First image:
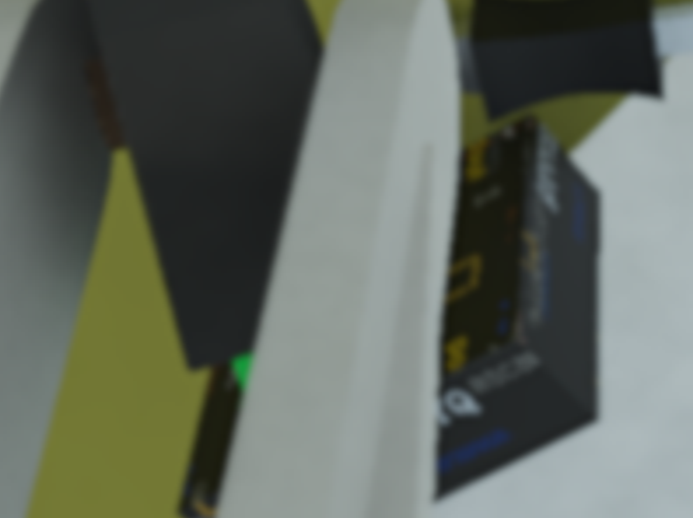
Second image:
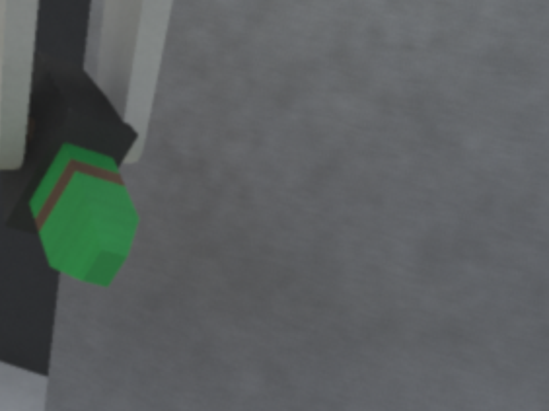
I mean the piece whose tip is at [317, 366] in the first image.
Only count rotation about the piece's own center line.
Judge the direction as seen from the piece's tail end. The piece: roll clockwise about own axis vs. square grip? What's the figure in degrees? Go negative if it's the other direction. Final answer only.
-22
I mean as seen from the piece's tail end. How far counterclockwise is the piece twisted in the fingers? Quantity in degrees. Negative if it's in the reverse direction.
+22
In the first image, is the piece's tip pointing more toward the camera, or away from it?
away
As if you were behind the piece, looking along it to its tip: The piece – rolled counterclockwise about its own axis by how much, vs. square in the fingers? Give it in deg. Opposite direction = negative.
+22
